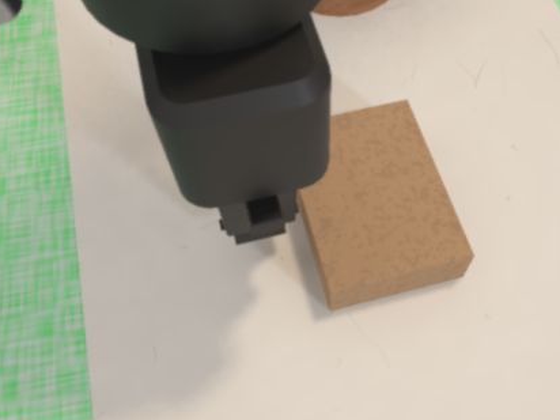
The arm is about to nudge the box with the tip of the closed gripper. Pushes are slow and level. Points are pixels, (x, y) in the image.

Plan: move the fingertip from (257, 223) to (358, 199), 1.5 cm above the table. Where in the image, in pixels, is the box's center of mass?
(370, 200)

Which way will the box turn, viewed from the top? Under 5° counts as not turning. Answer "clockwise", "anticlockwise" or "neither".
neither
